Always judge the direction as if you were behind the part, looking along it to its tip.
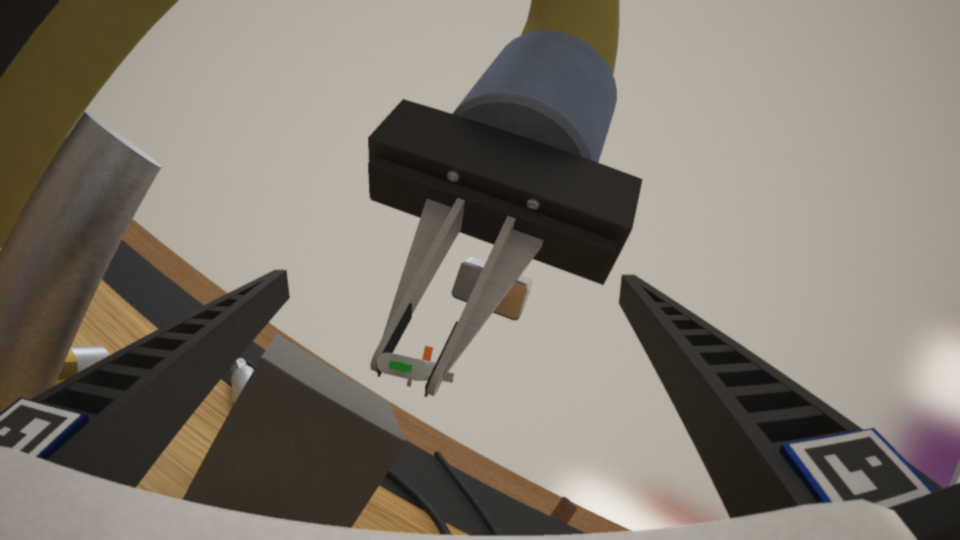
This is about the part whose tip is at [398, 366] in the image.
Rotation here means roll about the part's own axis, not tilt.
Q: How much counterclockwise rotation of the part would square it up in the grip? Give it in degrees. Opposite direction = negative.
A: 9.9
